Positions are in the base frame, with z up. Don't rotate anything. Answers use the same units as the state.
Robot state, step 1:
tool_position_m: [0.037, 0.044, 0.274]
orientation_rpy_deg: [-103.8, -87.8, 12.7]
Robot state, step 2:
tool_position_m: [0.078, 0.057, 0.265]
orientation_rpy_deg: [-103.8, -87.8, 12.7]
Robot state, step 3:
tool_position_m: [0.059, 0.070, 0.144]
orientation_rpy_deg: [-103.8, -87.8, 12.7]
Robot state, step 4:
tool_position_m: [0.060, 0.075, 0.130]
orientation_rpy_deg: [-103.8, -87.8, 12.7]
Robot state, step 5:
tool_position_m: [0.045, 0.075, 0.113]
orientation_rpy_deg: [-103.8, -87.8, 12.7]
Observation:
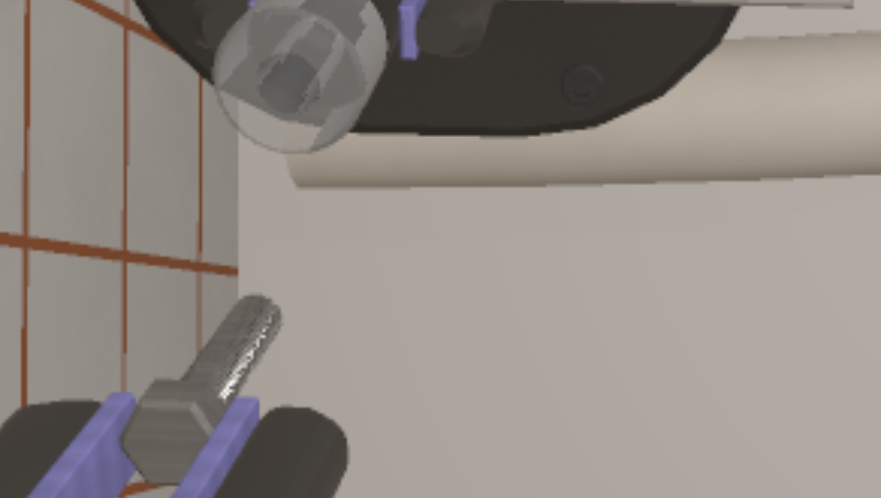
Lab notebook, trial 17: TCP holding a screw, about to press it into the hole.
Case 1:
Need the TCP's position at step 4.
[0.060, 0.075, 0.130]
